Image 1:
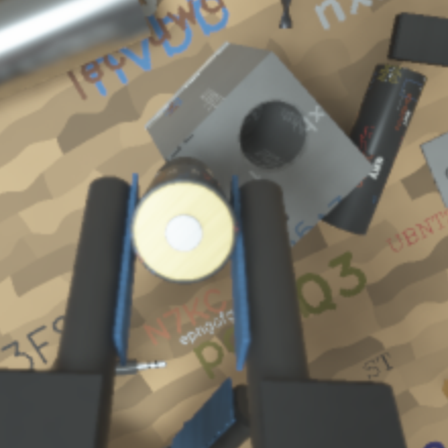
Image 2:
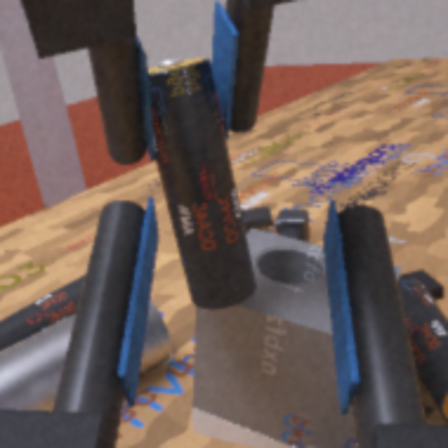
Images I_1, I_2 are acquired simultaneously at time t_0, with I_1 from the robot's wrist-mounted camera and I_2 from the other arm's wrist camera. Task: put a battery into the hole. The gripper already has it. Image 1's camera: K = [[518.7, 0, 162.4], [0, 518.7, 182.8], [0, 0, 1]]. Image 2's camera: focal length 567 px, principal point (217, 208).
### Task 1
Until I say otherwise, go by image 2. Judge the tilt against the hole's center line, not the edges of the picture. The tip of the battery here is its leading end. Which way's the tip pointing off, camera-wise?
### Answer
Toward the camera.
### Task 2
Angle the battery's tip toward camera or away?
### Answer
away
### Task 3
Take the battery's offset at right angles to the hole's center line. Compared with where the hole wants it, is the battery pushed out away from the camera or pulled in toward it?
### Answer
Pulled in
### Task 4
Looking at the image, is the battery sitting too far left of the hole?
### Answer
Yes
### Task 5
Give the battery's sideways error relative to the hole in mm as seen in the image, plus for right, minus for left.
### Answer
-20.9 mm
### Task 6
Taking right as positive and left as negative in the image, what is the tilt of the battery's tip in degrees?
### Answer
15°
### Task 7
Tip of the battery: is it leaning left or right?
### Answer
Right.
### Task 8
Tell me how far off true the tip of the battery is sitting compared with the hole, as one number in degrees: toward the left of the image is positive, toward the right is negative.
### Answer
-15°
